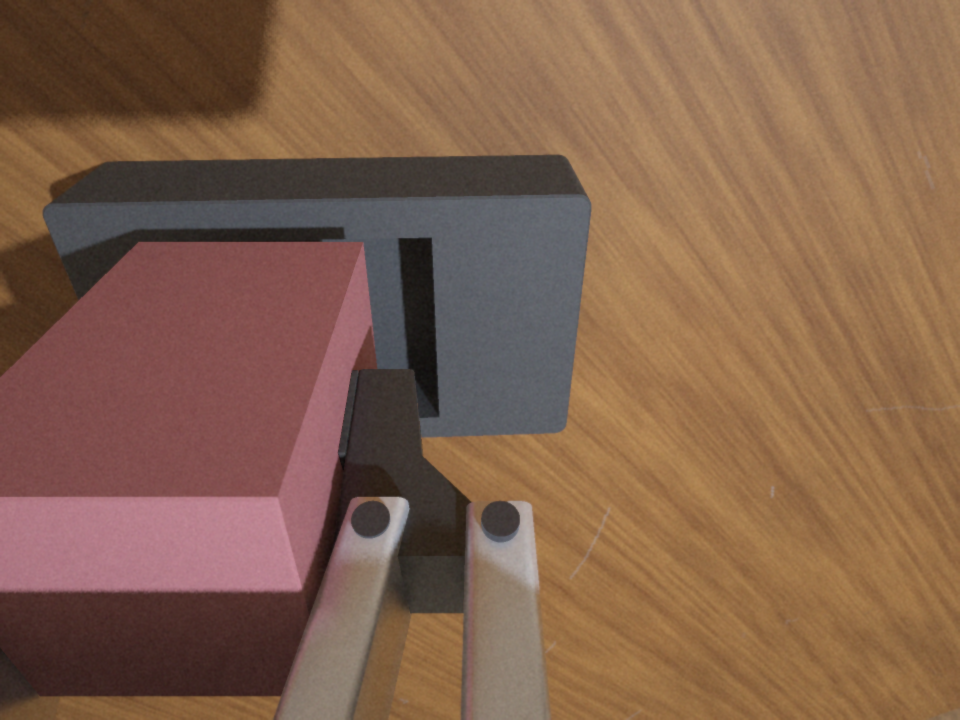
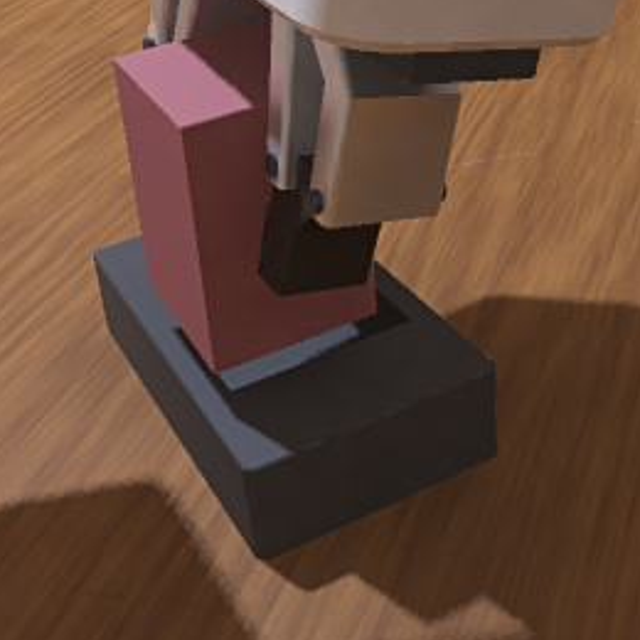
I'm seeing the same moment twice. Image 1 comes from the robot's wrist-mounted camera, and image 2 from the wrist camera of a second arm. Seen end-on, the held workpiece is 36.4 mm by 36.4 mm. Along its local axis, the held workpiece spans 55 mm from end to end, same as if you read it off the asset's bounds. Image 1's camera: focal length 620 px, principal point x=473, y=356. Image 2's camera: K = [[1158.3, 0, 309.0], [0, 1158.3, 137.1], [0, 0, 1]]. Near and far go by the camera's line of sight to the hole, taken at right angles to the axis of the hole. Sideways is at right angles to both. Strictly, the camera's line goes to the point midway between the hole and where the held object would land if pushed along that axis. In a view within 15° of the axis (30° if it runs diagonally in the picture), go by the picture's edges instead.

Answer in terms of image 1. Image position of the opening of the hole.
x=328, y=339
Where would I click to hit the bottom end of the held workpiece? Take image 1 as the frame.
x=272, y=334
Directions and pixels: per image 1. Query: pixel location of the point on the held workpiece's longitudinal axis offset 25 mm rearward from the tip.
x=227, y=428
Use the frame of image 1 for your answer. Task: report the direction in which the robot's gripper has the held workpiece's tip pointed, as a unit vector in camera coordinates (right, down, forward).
[0.00, -0.58, 0.81]
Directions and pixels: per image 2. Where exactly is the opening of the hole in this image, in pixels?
x=279, y=306
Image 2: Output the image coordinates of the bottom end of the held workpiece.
x=259, y=298
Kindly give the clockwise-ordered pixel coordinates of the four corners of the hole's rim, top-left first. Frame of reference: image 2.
x=157, y=293, x=320, y=237, x=411, y=320, x=231, y=390
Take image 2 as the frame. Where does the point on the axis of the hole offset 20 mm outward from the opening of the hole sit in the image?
x=270, y=229
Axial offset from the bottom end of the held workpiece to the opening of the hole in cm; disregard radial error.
0.92 cm
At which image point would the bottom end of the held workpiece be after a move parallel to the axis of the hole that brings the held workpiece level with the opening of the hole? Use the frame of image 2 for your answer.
x=264, y=334
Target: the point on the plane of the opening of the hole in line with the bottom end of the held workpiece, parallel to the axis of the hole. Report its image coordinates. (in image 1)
x=282, y=308
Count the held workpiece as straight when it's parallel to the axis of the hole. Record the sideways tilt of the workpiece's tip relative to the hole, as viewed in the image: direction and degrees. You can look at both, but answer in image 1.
Right, 3°
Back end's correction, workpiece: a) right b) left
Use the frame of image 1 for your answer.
a
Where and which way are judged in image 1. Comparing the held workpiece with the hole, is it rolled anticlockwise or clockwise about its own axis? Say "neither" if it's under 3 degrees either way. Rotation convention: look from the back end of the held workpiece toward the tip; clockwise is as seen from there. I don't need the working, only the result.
neither
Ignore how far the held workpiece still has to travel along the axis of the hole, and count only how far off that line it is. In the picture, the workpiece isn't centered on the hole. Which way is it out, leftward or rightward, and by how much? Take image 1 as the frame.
Leftward, 9.9 mm
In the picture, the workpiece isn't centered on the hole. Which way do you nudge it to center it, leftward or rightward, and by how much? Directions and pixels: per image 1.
Rightward, 9.9 mm
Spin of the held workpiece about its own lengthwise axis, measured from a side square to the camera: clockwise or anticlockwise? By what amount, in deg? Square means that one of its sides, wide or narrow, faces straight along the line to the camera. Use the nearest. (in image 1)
30 degrees anticlockwise
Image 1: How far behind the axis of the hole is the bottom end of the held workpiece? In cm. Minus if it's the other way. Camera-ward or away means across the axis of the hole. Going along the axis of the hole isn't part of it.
-0.38
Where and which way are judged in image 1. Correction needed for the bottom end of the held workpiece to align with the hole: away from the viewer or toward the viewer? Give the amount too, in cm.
0.38 cm away
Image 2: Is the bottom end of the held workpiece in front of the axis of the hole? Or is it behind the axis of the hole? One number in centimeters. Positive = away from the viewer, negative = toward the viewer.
-0.98
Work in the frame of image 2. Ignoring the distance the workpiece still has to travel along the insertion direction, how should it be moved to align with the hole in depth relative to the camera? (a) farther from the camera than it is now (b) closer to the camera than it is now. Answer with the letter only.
a
